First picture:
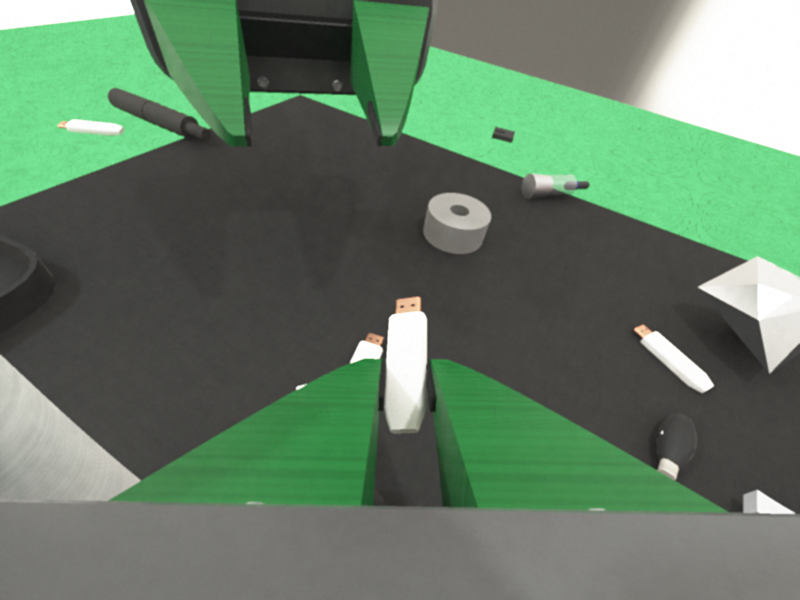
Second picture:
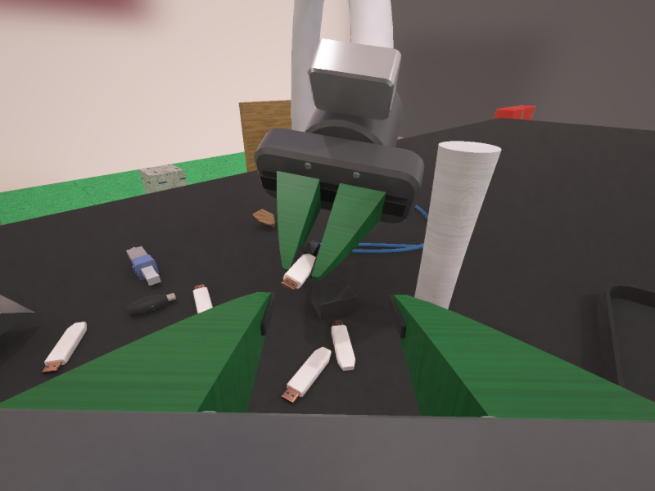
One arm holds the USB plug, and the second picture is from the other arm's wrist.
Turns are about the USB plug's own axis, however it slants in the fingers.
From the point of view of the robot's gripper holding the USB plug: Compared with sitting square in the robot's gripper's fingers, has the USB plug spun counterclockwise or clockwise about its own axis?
Counterclockwise

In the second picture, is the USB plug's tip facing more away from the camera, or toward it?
Toward

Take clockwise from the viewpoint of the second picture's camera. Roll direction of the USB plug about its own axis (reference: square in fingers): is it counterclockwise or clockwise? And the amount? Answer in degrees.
17.1° clockwise

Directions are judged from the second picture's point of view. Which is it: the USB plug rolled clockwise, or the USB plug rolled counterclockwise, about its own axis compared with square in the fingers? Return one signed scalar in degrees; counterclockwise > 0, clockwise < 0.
-17.1
